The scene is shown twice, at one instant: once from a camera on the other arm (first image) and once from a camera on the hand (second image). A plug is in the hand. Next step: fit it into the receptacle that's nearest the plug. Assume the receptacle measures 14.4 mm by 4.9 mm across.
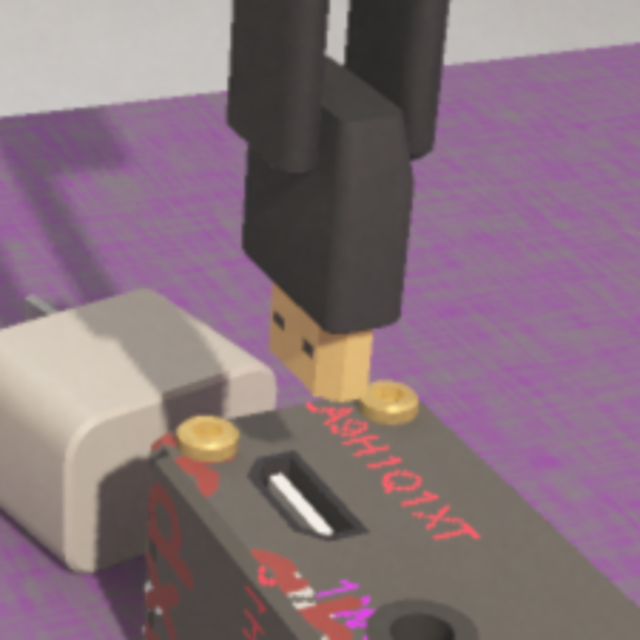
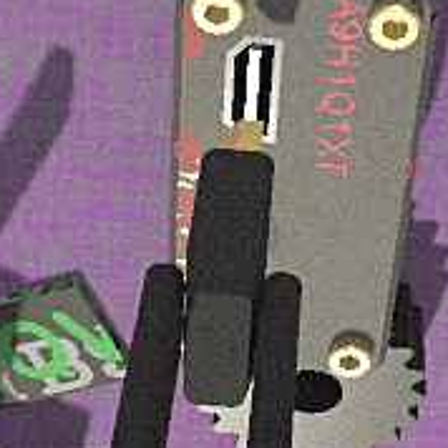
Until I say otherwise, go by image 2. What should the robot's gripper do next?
It's lined up and straight, so slide it straight in.
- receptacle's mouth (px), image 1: x=300, y=496
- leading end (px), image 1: x=311, y=369
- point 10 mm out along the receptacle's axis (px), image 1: x=307, y=411
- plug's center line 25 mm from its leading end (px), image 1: x=330, y=127
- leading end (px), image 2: x=241, y=165
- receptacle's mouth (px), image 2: x=252, y=89
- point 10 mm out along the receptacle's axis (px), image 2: x=245, y=138
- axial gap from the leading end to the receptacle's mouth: 14.8 mm
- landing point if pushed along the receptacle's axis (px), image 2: x=251, y=90
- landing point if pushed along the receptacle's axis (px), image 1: x=300, y=497
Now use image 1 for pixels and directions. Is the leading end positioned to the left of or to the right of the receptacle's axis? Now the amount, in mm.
0.0 mm
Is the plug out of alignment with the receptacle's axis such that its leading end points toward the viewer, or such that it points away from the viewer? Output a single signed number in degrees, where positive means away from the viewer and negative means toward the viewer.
0
